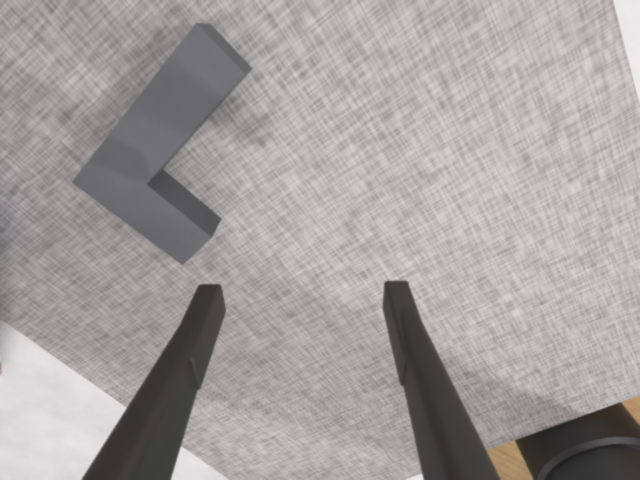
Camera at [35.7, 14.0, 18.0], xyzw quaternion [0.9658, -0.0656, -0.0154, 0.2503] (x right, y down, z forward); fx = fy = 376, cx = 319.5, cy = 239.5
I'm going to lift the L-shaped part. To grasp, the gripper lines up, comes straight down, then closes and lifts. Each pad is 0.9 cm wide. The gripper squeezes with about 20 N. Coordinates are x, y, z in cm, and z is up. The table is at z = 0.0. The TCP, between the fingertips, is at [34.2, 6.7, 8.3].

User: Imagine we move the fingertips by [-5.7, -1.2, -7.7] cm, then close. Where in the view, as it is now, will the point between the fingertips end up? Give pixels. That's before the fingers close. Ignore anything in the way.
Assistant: [205, 235]

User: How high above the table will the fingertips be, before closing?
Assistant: 0.6 cm

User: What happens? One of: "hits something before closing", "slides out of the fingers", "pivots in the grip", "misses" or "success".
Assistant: slides out of the fingers
